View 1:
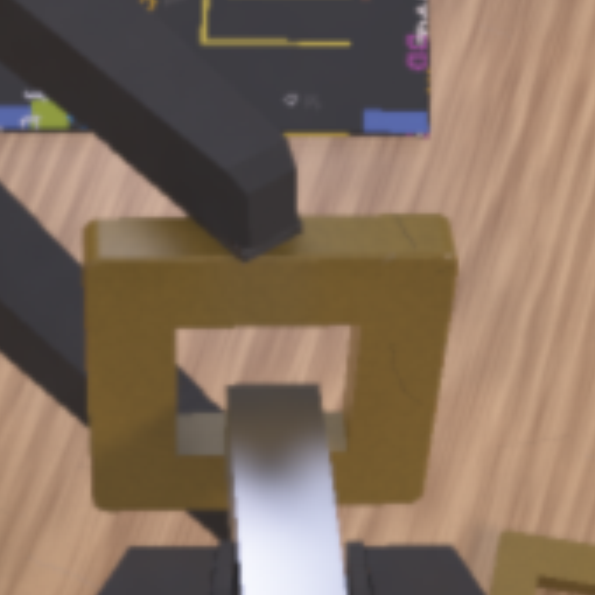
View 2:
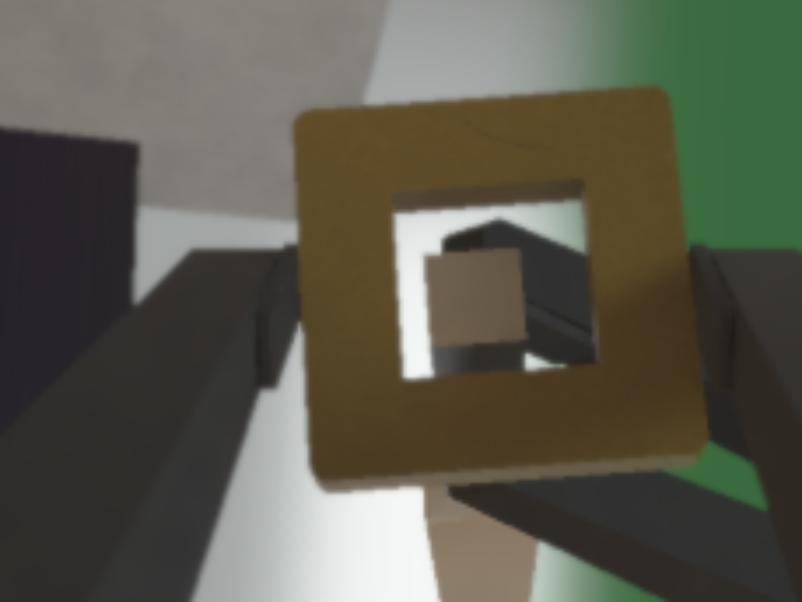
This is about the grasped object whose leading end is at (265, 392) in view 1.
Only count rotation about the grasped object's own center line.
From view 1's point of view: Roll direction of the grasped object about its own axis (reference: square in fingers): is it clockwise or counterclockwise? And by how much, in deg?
4 degrees clockwise

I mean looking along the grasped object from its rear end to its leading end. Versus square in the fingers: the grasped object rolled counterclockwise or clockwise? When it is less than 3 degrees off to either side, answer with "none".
counterclockwise
